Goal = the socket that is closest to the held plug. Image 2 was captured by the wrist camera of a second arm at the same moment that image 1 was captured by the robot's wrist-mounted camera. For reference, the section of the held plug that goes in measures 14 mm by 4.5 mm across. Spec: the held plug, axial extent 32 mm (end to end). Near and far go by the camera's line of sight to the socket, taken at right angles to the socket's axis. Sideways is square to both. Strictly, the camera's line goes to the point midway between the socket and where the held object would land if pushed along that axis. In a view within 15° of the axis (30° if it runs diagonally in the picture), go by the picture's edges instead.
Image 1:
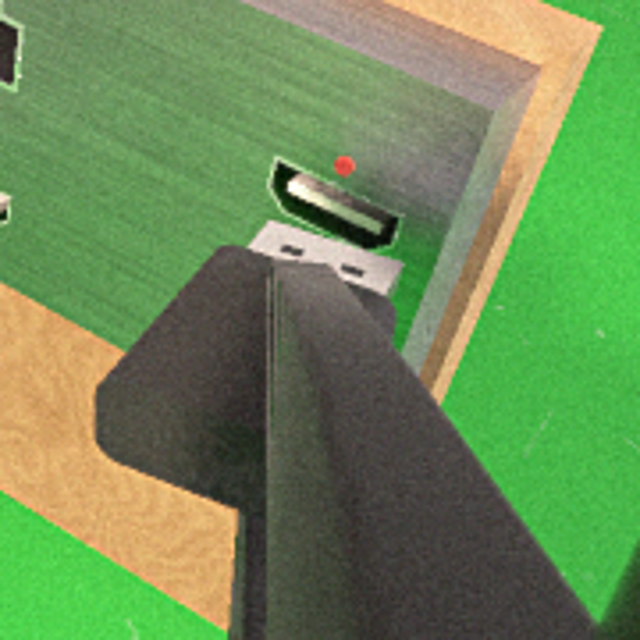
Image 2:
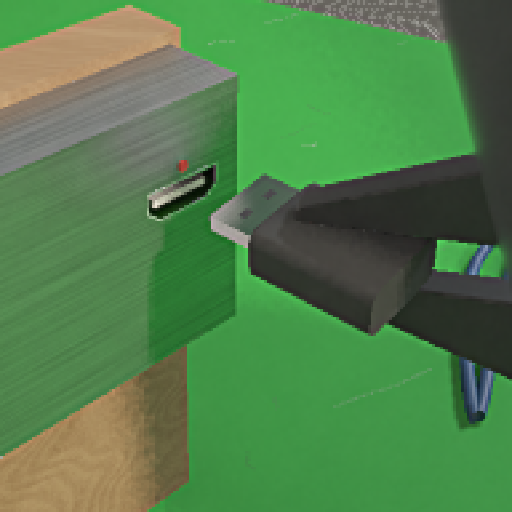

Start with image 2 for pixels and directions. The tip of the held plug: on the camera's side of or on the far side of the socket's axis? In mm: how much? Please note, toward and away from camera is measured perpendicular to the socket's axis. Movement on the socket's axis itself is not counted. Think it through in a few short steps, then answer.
Image 2: tip at (236, 204), socket at (182, 193)
Image 1: tip at (332, 258), socket at (331, 209)
Let g be the gap along the axis, d the offset away from image 2's camera, and s the offset downward in image 2
s ≈ -2.7 mm
In image 2 it looks 8.4 mm out along the axis: 0.77 g + 0.63 d + 0.01 s = 8.4
In image 1 it looks 3.9 mm across the axis (down is positive): 0.97 d - 0.23 s = 3.9
Solving: g = 8.2 mm, d = 3.4 mm
=> far side, 3.4 mm
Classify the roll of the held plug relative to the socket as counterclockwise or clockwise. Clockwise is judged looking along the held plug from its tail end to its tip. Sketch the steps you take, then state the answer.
Across its tip, its midline runs from (209, 226) to (262, 183)
Matched to the socket, that would run from (209, 223) to (262, 187)
So it's rolled about 5° counterclockwise
=> counterclockwise
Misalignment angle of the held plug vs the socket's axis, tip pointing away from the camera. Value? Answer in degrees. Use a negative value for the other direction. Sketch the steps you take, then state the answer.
If it were straight, the held plug would be seen about 53° from end-on
It's seen about 61° from end-on
Its tail end leans 61 - 53 = 8° away from the camera, so its tip points towards the camera
=> -8
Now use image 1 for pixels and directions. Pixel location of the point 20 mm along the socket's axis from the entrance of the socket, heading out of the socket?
(238, 285)
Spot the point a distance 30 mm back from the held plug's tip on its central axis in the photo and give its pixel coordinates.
(207, 440)
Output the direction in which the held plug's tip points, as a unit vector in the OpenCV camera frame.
[0.39, -0.52, 0.76]
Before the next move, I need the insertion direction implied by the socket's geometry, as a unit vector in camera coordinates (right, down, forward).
[0.48, -0.43, 0.76]
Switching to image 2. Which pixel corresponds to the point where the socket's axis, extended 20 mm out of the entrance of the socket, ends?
(271, 243)
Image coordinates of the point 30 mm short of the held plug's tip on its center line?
(394, 281)
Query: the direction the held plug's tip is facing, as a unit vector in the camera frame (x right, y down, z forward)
[-0.79, -0.40, 0.46]
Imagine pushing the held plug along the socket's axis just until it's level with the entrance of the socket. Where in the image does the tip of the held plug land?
(201, 185)
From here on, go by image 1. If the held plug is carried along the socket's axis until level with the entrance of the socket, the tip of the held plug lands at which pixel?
(366, 228)
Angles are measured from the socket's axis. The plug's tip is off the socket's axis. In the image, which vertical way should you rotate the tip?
Down
